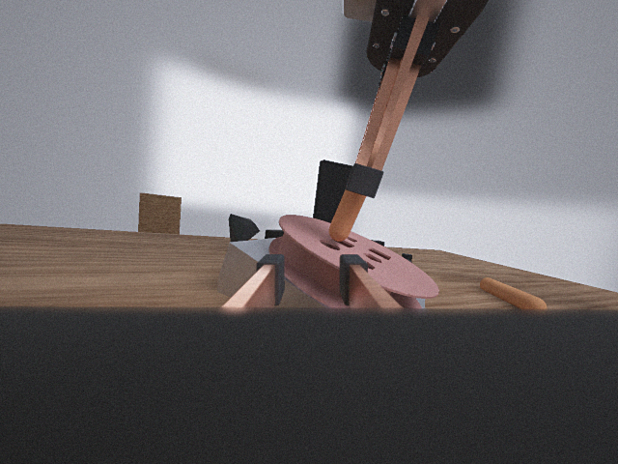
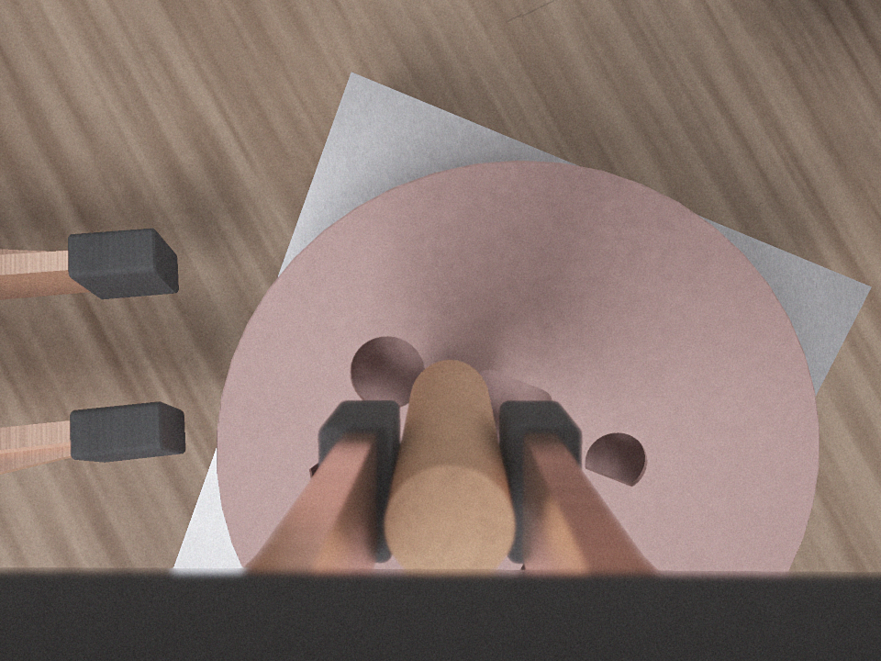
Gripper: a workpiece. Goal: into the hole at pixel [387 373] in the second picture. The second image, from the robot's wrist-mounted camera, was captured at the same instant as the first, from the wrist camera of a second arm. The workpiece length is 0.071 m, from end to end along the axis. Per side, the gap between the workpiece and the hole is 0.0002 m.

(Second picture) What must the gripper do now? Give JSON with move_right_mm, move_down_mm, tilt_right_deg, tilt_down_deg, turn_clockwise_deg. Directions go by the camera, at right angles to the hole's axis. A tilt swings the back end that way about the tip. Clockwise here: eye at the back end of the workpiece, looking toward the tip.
{"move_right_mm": -14.6, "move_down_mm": -3.3, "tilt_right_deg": 0, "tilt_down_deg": 0, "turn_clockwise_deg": 0}
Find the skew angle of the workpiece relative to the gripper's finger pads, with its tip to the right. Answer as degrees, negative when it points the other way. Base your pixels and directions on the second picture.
0
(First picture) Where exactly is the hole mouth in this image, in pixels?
(329, 244)
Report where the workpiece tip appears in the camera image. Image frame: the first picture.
(335, 239)
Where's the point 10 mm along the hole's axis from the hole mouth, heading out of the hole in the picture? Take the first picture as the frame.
(335, 233)
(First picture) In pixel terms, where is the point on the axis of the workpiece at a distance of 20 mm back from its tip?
(344, 217)
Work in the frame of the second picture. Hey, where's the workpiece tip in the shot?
(449, 389)
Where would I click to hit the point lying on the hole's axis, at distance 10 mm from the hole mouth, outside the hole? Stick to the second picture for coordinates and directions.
(383, 383)
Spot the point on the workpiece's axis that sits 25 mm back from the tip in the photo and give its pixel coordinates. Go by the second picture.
(449, 421)
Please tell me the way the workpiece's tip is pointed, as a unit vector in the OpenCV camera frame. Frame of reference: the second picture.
[0.01, -0.18, 0.98]
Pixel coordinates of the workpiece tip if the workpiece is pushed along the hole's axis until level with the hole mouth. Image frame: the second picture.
(449, 387)
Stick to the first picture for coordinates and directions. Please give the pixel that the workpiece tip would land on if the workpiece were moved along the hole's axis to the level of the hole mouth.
(334, 241)
